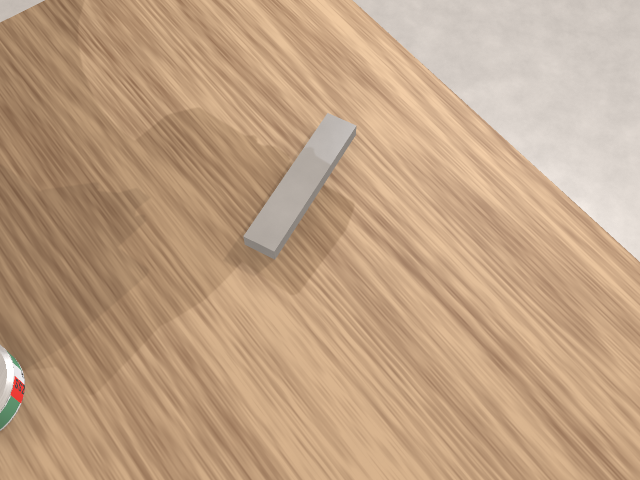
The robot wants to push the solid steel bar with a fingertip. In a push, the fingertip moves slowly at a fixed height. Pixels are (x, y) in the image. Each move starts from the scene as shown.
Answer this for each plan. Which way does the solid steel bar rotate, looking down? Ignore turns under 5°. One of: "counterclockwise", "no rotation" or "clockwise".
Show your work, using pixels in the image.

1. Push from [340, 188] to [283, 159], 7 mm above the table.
Center of mass: [302, 183]
Looking along the push, its line passes 15 mm right of the center of mass.
Pushing on the right turns it counterclockwise.
Answer: counterclockwise

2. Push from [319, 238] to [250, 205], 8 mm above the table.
Center of mass: [302, 183]
Looking along the push, its line passes 46 mm left of the center of mass.
Pushing on the left turns it clockwise.
Answer: clockwise

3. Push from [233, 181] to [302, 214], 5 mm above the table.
Center of mass: [302, 183]
Looking along the push, its line passes 30 mm right of the center of mass.
Pushing on the right turns it counterclockwise.
Answer: counterclockwise

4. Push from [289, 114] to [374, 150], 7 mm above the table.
Center of mass: [302, 183]
Looking along the push, its line passes 68 mm left of the center of mass.
Pushing on the left turns it clockwise.
Answer: clockwise

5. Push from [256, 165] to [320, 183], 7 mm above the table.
Center of mass: [302, 183]
Looking along the push, its line passes 6 mm left of the center of mass.
Pushing on the left turns it clockwise.
Answer: clockwise

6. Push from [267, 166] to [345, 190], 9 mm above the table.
Center of mass: [302, 183]
Looking along the push, its line passes 5 mm left of the center of mass.
Pushing on the left turns it clockwise.
Answer: clockwise
